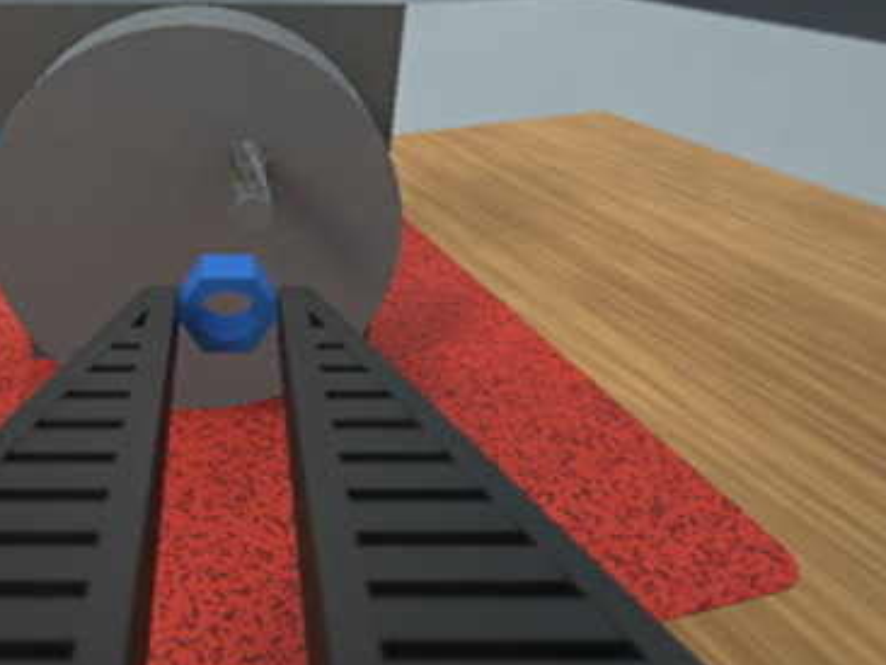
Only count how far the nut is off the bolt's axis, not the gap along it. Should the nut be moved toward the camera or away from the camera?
toward the camera
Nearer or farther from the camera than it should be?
farther
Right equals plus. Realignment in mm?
4.4 mm
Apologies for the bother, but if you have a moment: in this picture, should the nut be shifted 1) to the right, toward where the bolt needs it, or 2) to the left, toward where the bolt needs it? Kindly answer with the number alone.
1
